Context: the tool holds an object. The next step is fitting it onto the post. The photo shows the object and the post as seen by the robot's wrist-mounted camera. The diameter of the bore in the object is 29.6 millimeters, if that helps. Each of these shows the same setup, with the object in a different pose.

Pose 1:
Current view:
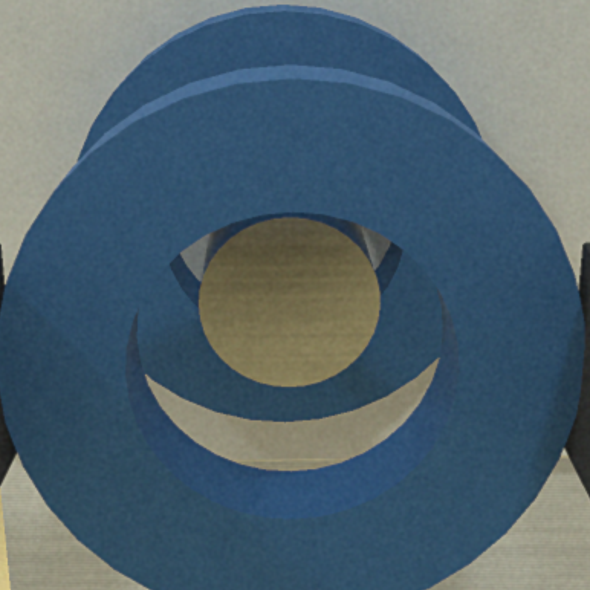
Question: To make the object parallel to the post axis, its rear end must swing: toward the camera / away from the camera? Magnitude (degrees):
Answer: away, 0.7 degrees
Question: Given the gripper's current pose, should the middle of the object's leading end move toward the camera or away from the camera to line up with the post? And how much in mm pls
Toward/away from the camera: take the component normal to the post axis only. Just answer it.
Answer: toward, 2.2 mm
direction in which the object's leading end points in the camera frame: [-0.03, -0.29, 0.96]
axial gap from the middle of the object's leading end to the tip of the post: 2.5 mm

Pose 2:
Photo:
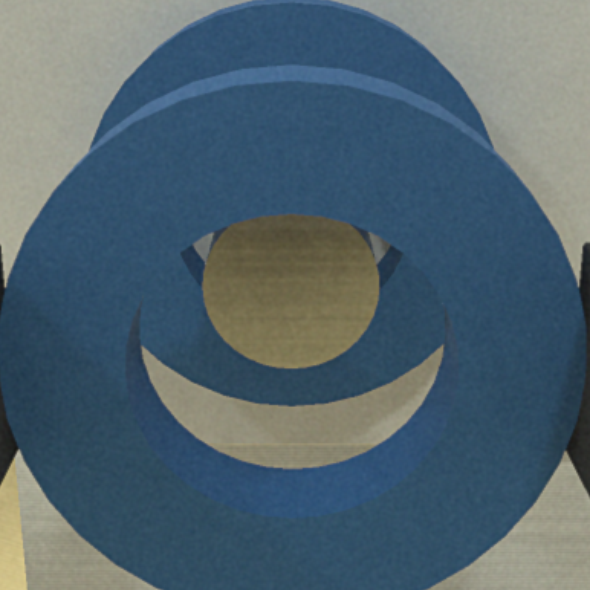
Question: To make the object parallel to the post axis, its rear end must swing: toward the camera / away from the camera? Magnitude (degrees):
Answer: toward, 0.3 degrees
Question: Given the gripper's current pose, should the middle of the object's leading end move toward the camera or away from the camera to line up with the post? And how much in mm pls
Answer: toward, 2.7 mm
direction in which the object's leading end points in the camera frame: [0.01, -0.31, 0.95]
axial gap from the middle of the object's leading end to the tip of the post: 5.5 mm

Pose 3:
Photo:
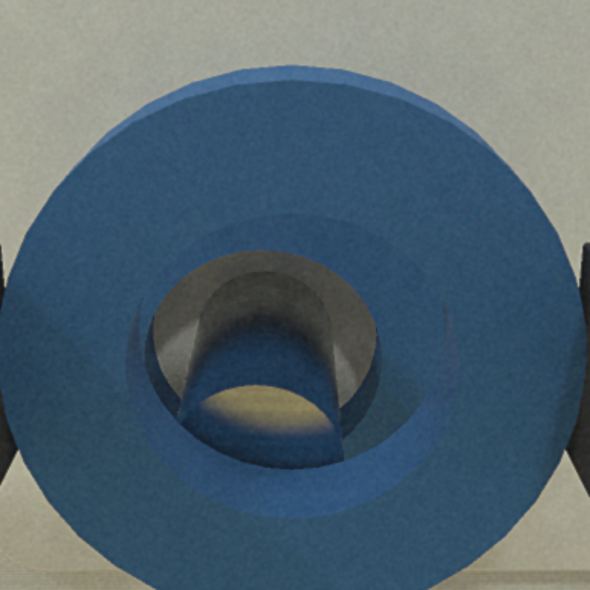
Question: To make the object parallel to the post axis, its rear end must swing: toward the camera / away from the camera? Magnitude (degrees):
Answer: 0.0 degrees
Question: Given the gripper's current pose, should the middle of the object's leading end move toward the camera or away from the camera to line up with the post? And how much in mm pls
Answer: away, 14.7 mm
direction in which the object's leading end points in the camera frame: [0.00, -0.30, 0.95]
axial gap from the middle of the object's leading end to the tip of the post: 0.4 mm

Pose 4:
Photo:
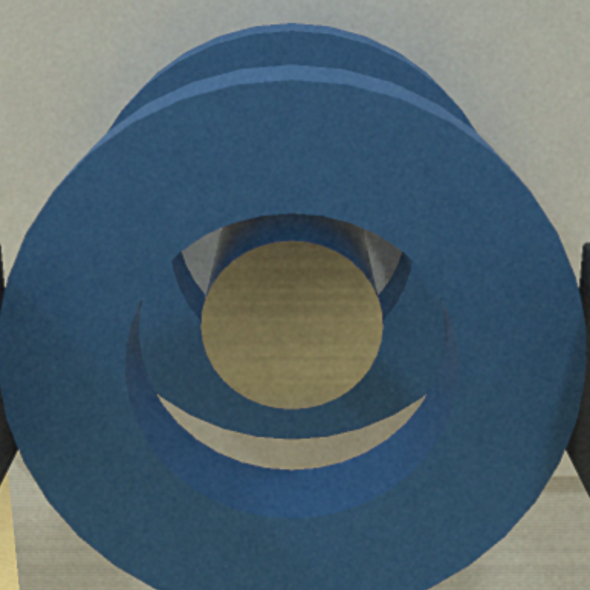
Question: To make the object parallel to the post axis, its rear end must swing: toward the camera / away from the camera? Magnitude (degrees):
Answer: 0.0 degrees
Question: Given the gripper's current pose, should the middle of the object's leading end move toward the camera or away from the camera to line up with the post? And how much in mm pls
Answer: 0.0 mm
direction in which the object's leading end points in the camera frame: [0.00, -0.30, 0.95]
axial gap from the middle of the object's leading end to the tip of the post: 1.8 mm

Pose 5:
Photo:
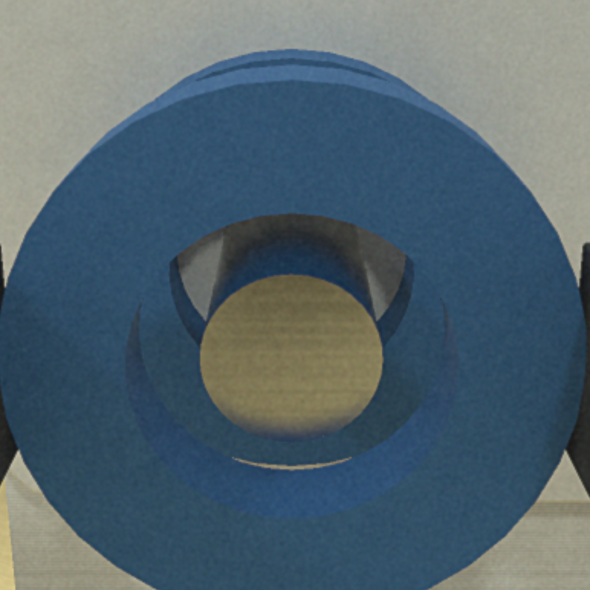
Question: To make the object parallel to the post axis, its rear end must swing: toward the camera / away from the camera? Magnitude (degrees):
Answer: toward, 0.1 degrees
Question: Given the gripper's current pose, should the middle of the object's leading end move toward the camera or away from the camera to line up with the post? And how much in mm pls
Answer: away, 2.8 mm
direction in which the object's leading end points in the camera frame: [0.00, -0.30, 0.95]
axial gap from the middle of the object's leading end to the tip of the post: 0.2 mm

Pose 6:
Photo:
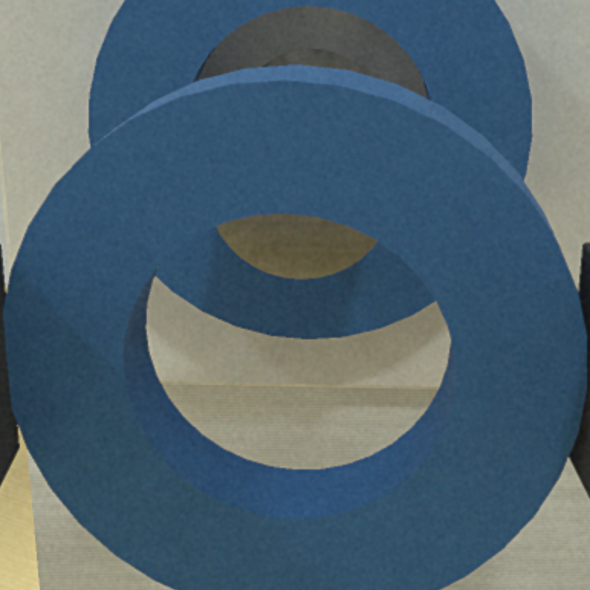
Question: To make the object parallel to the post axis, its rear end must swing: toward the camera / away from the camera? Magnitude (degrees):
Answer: toward, 0.5 degrees
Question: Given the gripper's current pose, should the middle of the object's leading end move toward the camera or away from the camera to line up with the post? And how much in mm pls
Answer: toward, 13.9 mm
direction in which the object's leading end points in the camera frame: [0.10, -0.30, 0.95]
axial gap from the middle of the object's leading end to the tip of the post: 1.9 mm

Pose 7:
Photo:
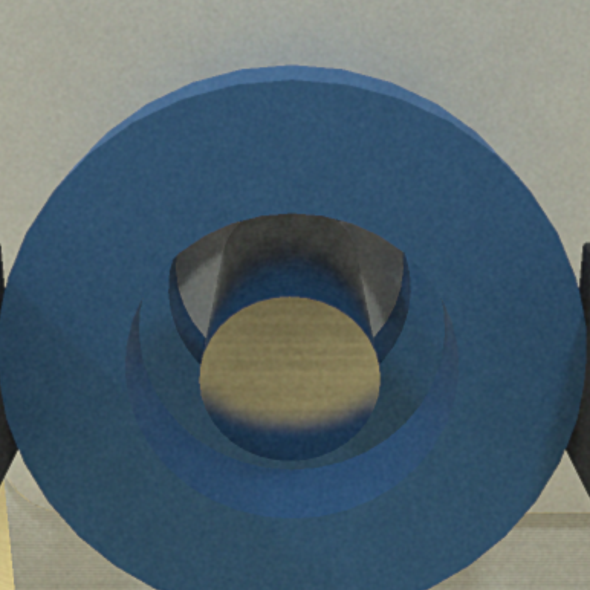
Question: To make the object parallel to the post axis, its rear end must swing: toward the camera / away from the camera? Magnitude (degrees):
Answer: 0.0 degrees
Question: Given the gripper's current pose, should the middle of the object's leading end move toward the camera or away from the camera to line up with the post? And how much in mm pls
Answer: away, 5.3 mm
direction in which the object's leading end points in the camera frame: [0.00, -0.30, 0.95]
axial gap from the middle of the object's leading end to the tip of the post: 0.7 mm

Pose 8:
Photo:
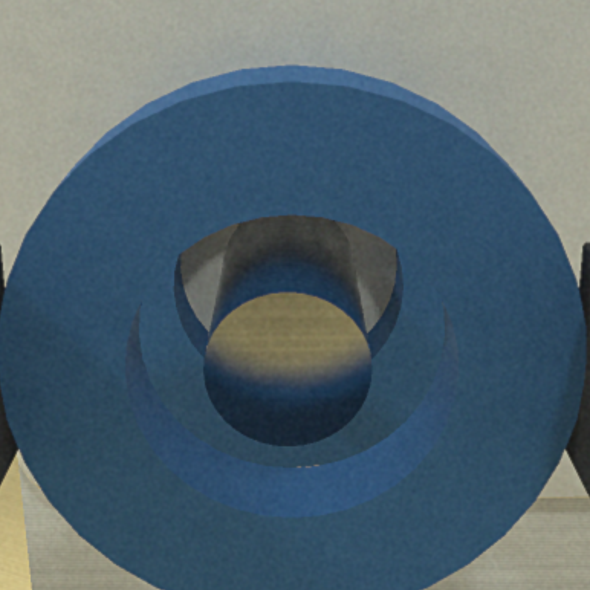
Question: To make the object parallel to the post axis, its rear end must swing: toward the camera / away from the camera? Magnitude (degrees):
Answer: toward, 0.9 degrees
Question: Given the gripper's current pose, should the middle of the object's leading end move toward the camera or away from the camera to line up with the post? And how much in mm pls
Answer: away, 7.4 mm
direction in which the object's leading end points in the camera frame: [0.00, -0.32, 0.95]
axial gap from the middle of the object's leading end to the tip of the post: 7.4 mm
